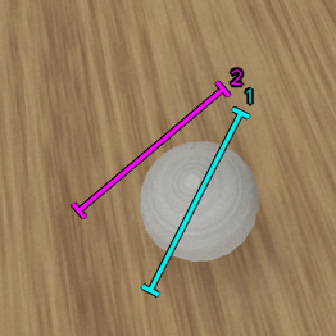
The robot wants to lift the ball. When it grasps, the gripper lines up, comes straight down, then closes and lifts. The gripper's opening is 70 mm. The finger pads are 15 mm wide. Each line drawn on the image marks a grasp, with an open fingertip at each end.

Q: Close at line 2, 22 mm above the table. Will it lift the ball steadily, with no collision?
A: No.
